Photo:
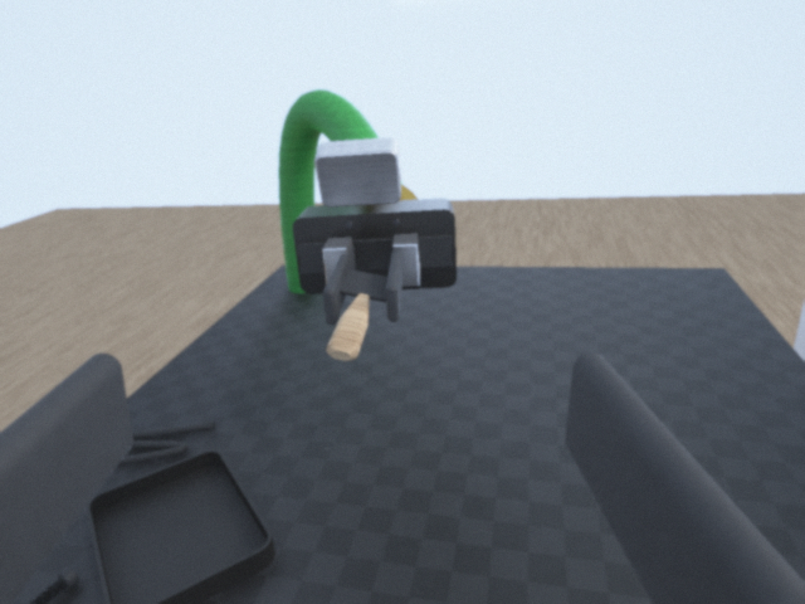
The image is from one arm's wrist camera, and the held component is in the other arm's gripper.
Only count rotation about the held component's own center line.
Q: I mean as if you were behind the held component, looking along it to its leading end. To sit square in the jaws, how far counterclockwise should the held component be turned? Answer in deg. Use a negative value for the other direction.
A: -13

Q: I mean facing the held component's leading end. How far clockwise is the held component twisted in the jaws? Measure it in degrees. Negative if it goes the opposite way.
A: +13
